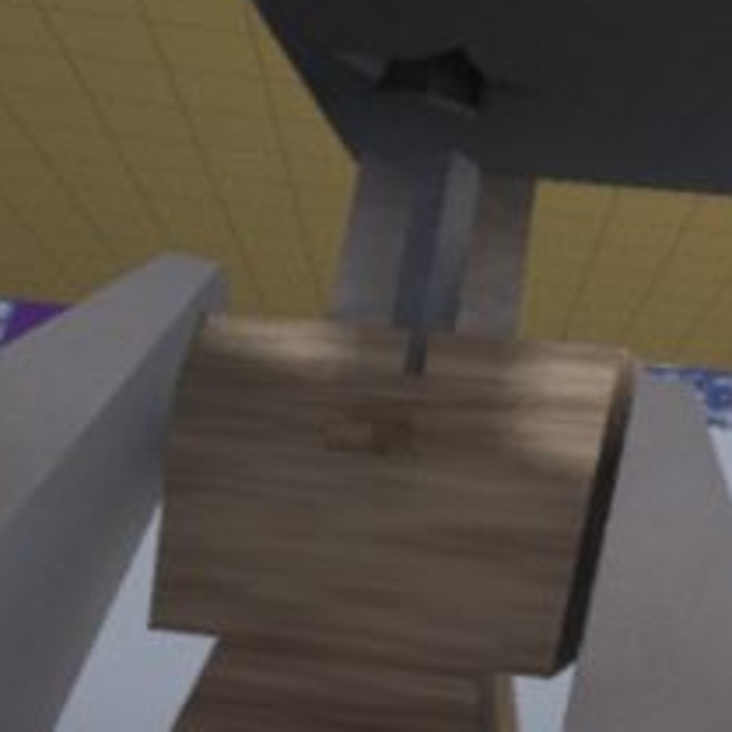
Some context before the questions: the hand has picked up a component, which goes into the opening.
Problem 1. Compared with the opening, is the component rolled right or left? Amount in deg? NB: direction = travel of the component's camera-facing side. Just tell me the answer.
Left, 10 degrees

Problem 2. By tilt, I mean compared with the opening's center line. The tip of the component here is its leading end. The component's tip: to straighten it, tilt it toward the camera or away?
Away, by 2°.

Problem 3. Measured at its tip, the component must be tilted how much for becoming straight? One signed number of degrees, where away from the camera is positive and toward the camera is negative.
+2°

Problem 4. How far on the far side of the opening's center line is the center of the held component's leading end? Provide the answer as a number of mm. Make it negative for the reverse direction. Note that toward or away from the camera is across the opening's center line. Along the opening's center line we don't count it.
6.0

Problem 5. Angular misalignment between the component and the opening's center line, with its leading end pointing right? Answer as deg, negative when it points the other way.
0

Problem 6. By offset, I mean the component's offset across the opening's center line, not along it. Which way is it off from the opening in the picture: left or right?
Right

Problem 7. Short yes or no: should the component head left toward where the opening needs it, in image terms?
Yes

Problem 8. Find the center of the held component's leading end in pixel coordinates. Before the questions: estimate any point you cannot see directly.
(449, 170)

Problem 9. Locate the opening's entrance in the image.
(436, 84)

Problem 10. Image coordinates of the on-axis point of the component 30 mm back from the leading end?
(375, 606)

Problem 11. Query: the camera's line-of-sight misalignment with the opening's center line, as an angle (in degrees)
71 degrees

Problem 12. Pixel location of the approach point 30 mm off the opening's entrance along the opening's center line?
(358, 522)

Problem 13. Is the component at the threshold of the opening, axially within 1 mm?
No

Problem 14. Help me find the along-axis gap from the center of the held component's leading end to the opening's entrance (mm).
4.9 mm

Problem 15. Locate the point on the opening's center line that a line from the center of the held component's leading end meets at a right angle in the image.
(425, 146)

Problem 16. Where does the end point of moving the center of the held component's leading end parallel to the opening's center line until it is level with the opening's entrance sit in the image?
(459, 111)
